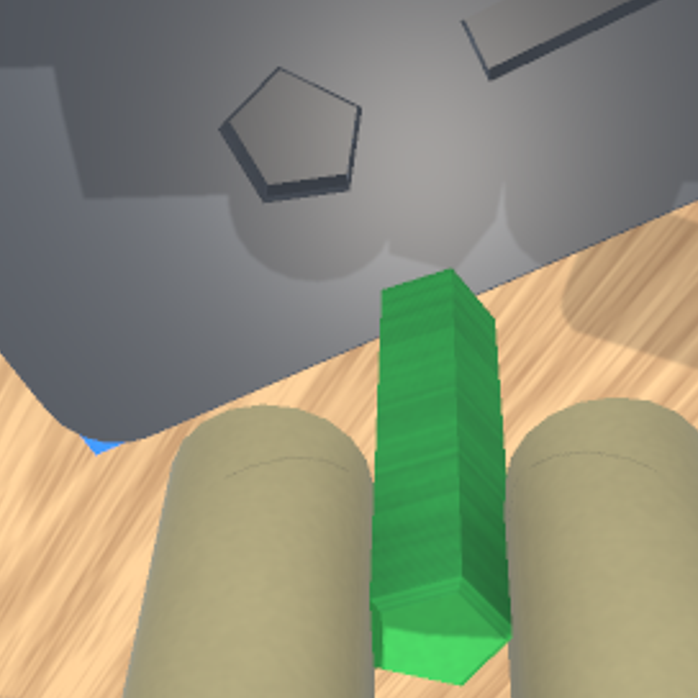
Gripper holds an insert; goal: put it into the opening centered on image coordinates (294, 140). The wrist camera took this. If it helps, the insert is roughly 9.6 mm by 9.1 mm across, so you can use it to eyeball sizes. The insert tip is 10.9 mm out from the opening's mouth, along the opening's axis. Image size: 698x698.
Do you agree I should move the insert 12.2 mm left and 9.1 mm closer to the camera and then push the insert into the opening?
No. Roll the insert 25 degrees counterclockwise, as seen from its rear end. Then make that move, and slide it straight in.
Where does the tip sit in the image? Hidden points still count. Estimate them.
(433, 315)
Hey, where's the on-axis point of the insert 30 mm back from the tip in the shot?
(436, 557)
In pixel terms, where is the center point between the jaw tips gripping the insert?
(439, 529)
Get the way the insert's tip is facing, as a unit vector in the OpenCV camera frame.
[0.02, -0.66, 0.75]
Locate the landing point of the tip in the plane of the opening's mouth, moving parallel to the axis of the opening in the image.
(432, 249)
